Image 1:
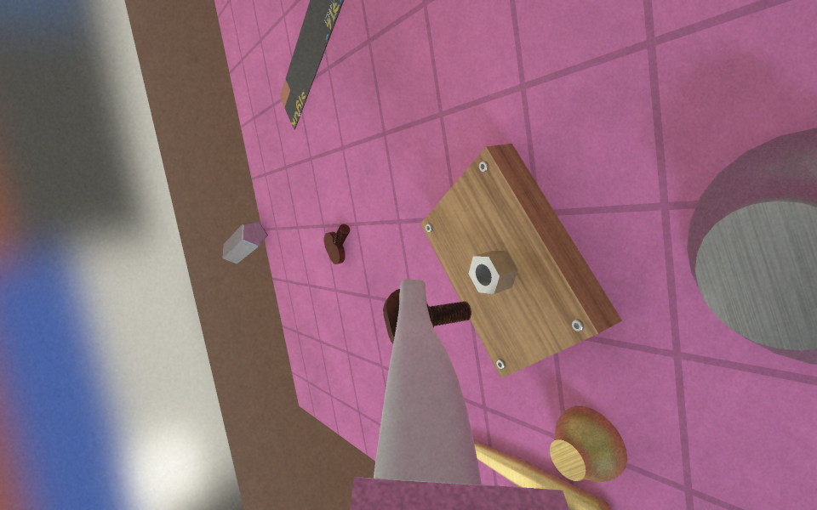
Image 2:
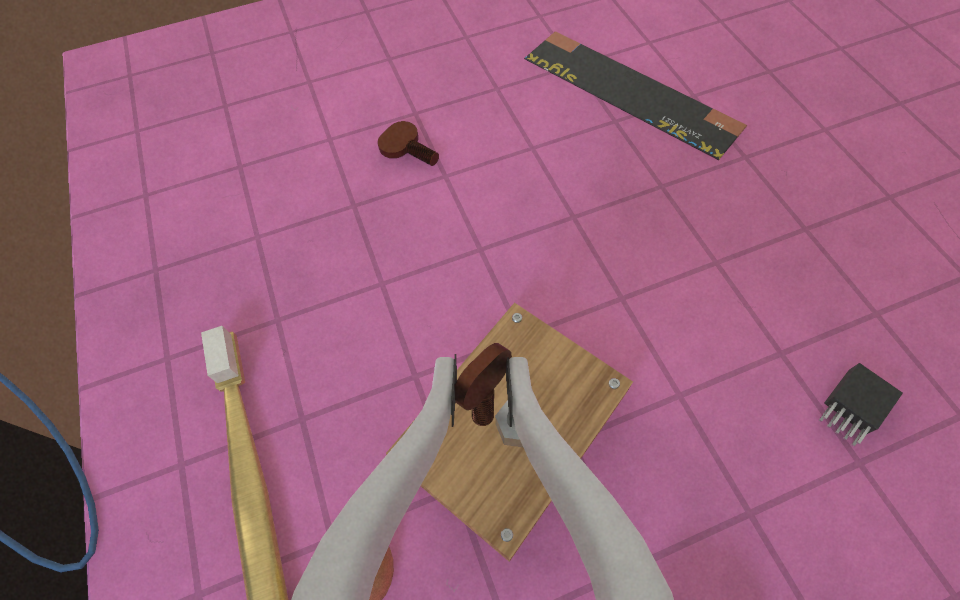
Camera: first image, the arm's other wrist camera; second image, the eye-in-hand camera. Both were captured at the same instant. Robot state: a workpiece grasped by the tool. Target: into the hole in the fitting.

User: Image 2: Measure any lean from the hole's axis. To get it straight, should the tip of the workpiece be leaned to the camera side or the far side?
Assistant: Lean it 14° to the far side.
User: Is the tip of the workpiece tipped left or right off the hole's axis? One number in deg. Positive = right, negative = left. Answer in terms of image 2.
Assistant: -1
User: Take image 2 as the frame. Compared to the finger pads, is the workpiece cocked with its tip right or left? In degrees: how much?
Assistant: 0 degrees
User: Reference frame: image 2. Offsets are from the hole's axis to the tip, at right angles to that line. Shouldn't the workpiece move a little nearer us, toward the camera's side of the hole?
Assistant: No
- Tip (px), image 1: [466, 310]
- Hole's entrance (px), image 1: [483, 275]
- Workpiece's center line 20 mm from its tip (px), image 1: [421, 318]
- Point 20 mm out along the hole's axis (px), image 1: [445, 287]
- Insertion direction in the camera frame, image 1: [0.80, -0.21, 0.56]
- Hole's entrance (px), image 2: [518, 418]
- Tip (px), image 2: [482, 416]
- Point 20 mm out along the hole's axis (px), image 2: [520, 401]
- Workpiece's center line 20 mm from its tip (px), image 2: [482, 385]
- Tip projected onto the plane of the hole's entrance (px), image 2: [483, 423]
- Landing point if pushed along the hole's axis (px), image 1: [482, 304]
